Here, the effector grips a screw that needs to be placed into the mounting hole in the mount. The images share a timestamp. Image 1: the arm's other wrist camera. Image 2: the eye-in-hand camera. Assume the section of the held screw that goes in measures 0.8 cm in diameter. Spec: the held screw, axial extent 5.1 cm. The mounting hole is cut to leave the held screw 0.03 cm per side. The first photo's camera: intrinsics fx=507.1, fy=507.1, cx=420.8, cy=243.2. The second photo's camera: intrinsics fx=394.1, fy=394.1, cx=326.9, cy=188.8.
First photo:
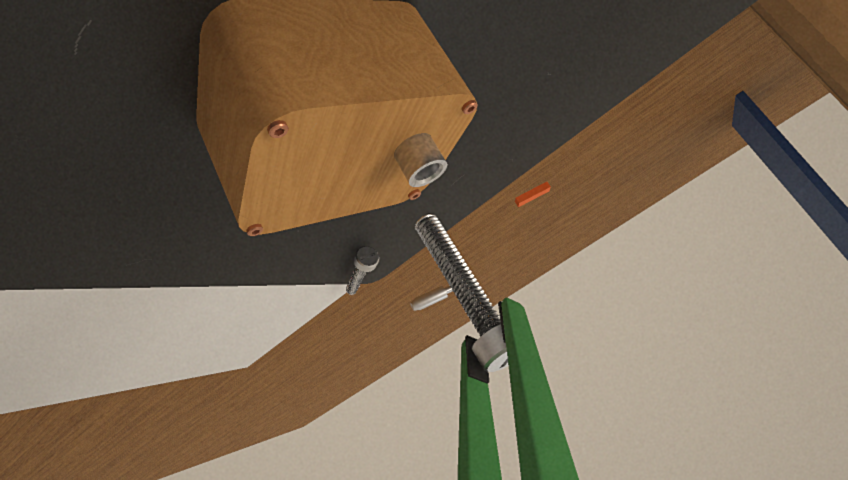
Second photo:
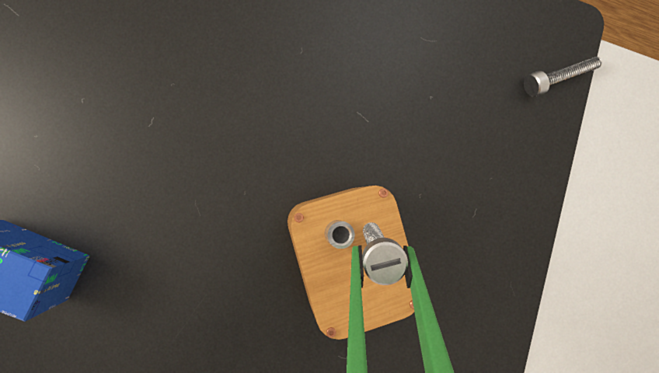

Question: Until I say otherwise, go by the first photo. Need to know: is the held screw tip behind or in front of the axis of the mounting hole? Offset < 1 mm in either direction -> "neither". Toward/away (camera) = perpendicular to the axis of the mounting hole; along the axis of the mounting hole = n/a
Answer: Behind

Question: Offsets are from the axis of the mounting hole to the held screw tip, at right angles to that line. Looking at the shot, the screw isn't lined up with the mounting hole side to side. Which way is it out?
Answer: Left

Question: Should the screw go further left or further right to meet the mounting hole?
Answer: right

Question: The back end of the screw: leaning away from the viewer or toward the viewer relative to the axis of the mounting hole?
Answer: Toward
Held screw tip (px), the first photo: [425, 222]
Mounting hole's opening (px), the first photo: [428, 173]
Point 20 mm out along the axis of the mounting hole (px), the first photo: [459, 226]
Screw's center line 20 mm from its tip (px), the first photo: [454, 269]
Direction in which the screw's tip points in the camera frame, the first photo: [-0.44, -0.74, 0.51]
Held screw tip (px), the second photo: [371, 230]
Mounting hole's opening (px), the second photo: [341, 235]
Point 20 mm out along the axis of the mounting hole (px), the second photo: [349, 239]
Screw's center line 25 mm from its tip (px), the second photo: [377, 244]
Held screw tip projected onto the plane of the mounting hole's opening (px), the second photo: [366, 228]
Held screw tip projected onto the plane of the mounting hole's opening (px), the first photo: [412, 197]
